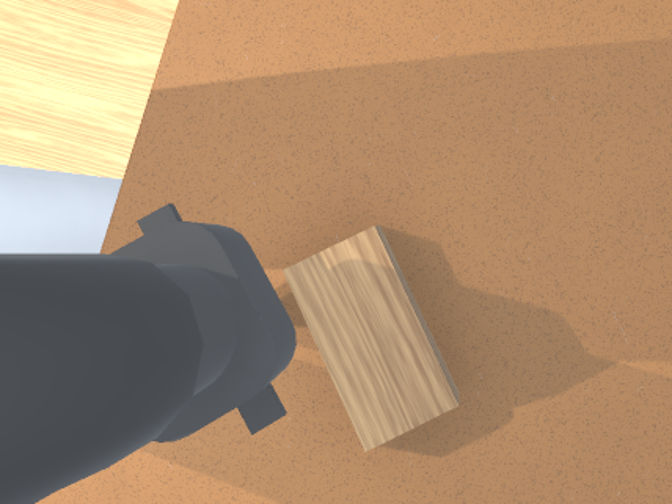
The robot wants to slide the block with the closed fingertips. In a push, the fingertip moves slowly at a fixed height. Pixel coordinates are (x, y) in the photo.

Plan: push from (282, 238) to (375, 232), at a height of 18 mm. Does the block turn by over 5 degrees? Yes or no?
Yes
